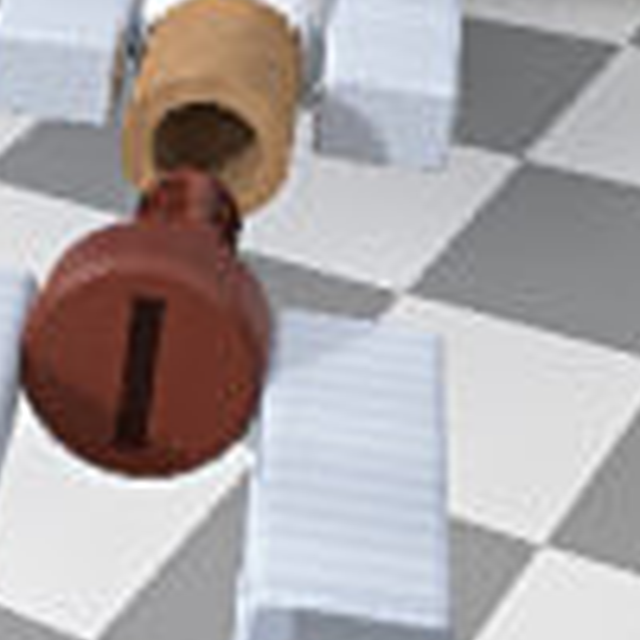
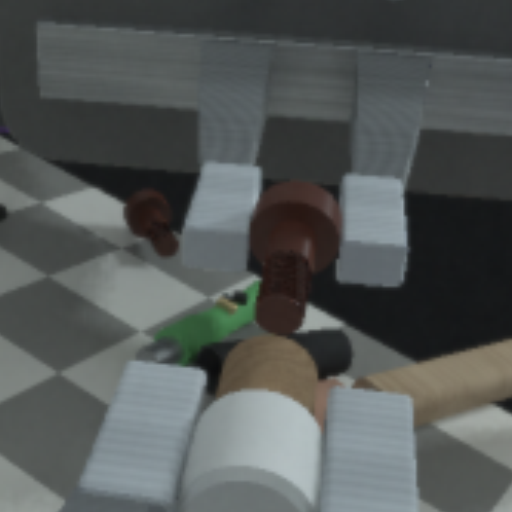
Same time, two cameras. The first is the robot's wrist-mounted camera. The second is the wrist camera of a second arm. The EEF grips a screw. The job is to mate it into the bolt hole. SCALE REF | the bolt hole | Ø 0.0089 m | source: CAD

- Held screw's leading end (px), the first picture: (189, 219)
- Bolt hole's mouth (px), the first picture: (205, 151)
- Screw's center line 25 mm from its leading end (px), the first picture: (142, 362)
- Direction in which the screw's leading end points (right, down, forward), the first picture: [0.17, -0.37, 0.91]
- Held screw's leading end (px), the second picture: (278, 316)
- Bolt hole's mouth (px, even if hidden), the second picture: (269, 376)
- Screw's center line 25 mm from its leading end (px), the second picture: (296, 222)
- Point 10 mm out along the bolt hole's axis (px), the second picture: (275, 340)
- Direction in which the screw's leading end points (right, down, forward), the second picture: [-0.17, 0.67, -0.72]
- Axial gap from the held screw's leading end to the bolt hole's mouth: 13.4 mm
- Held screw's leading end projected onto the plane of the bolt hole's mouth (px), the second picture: (270, 363)
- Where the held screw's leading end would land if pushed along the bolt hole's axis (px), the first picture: (208, 128)
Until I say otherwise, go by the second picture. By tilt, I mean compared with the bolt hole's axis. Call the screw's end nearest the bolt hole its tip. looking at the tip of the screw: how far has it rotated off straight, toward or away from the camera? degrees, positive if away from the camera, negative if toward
+11°
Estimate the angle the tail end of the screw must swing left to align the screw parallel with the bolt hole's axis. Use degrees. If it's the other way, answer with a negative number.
1
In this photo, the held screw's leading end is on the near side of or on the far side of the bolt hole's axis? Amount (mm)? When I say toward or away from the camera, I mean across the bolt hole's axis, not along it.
Near side, 2.1 mm
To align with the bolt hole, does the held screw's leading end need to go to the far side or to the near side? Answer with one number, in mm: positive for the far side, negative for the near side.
2.1
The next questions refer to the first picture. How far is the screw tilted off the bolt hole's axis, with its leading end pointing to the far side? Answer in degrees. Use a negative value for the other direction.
11
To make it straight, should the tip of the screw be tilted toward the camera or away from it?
The tip should be tilted 11° toward the camera.
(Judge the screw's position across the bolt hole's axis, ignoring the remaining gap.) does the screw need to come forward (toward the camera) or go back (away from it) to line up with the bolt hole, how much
back, 2.1 mm
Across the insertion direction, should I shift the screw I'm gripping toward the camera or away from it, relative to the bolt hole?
I should shift it away from the camera.
